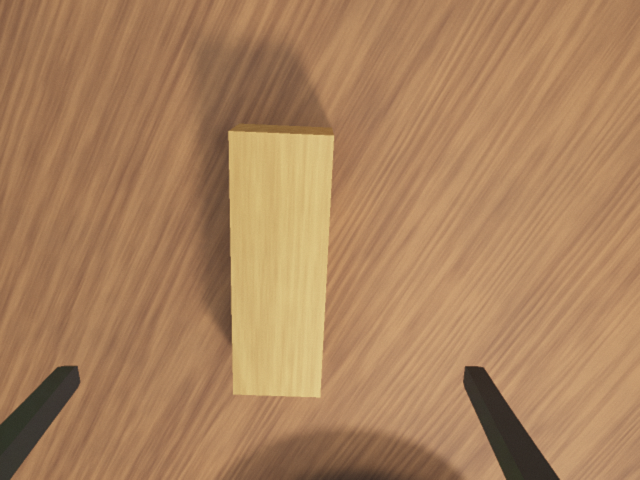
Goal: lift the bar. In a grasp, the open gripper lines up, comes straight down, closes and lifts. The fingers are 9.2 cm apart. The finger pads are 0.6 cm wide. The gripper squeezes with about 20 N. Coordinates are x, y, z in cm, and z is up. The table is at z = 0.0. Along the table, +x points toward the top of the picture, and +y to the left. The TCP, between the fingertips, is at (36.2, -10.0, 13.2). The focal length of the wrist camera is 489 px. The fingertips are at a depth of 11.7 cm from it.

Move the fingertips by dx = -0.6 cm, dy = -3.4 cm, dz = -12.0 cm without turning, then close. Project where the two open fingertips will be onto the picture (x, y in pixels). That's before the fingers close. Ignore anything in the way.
(269, 236) and (463, 236)

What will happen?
A finger hits the bar on the way in.
